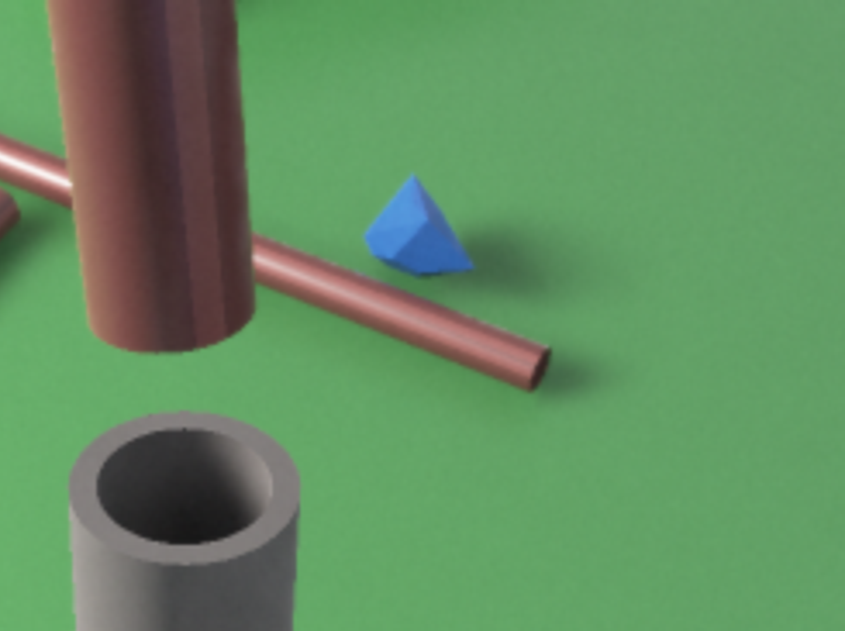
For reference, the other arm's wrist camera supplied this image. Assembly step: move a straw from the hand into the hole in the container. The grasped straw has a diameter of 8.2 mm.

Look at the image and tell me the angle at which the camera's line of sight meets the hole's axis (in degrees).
49
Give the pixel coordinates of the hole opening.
x=184, y=485
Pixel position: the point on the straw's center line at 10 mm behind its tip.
x=152, y=111
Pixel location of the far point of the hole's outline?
x=184, y=428
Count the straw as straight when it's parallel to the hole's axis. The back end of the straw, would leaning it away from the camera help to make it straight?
No
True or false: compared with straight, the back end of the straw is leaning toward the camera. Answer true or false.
false
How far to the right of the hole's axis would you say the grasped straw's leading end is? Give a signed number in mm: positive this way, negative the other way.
-0.6
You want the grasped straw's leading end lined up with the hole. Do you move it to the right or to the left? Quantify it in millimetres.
0.6 mm right
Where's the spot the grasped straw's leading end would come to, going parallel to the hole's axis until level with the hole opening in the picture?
x=173, y=500
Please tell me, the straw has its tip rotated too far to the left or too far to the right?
Too far to the right.
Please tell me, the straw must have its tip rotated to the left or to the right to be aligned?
To the left.
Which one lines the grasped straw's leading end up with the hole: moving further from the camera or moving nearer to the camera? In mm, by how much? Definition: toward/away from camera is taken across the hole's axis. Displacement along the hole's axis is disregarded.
1.2 mm further
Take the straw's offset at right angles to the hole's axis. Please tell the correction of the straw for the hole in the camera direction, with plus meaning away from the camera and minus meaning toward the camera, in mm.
+1.2 mm
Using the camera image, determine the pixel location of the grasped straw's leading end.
x=171, y=310
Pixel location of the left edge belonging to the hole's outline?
x=96, y=485
